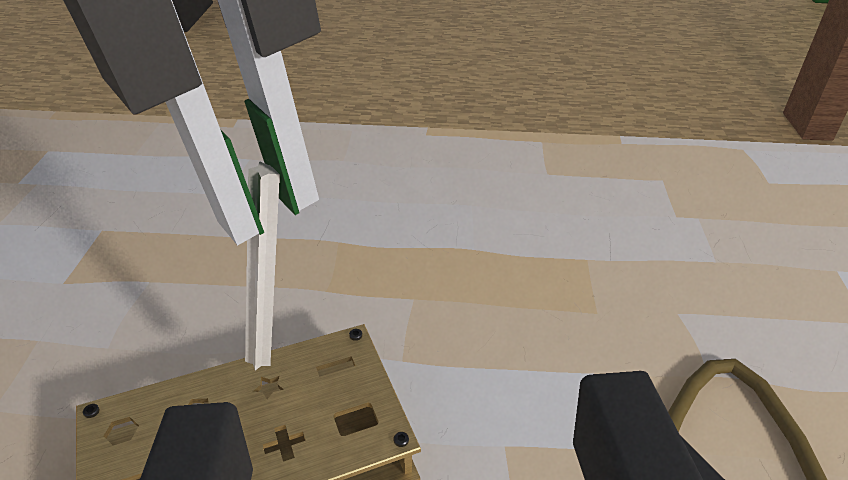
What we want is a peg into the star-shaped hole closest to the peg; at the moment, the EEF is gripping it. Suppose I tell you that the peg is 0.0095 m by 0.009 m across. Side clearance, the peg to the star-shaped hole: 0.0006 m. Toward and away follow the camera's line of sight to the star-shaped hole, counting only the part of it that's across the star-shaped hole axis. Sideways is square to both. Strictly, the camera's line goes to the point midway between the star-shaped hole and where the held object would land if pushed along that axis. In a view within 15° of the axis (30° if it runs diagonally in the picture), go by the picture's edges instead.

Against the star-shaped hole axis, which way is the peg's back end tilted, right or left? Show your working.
Tip at (258, 360)
50 mm back along its center line: (262, 255)
If it were straight, that would be at (235, 261)
The difference has a component of 27.2 px right
At about 3.14 px/mm, that's 27.2 / 3.14 = 8.7 mm
Its back end leans asin(8.7 / 50) = 10° that way, so its tip points left
So: right
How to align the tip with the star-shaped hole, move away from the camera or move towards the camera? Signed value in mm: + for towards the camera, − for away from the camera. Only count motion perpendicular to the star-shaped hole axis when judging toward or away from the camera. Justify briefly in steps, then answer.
Tip at (258, 360), star-shaped hole at (268, 386)
Gap along the axis ≈ 14.6 mm
Pushed straight in, it lands at (264, 385)
Its miss has a component of 2.4 px away from the camera
Scale that way ≈ 2.01 px/mm
Offset = 2.4 / 2.01 = 1.2 mm
So: +1.2
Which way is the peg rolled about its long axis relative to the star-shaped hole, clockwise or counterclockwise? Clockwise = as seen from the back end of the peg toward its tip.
clockwise
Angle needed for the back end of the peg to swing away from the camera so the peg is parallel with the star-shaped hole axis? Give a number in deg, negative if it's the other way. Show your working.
If it were straight, the peg would be seen about 41° from end-on
It's seen about 43° from end-on
Its back end leans 43 - 41 = 2° away from the camera, so its tip points towards the camera
So: -2
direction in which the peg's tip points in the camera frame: [-0.17, 0.80, 0.57]
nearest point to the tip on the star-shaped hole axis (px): (263, 362)
